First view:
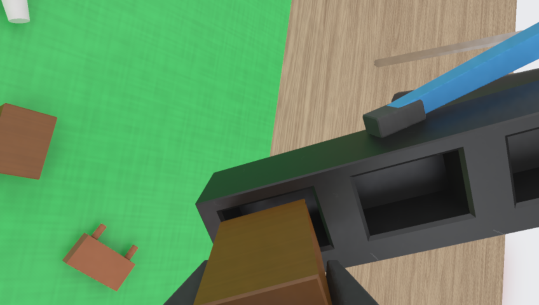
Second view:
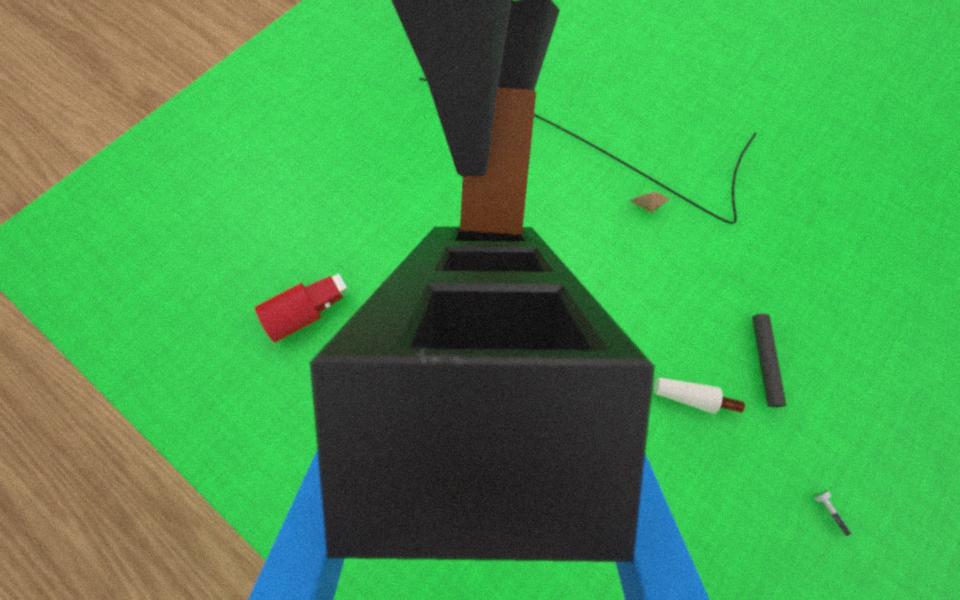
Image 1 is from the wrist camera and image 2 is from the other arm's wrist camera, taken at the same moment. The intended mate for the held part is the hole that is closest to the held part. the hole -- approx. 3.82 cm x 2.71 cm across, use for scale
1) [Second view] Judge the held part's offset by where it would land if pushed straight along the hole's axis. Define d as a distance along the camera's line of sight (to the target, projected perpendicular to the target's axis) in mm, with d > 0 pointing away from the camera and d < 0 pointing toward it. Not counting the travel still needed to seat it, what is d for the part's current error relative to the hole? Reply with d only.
1.6
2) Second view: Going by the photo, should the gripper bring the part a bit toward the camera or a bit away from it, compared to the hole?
A bit toward the camera, 1.6 mm.
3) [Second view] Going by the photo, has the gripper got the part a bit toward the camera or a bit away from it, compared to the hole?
A bit away from the camera, 1.6 mm.
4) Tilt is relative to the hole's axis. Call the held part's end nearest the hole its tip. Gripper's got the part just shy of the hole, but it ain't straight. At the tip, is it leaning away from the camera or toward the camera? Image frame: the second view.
Away
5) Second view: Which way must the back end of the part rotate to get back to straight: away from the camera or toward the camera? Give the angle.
Away from the camera, 6°
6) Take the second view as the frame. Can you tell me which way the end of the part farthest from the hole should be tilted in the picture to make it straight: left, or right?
Left
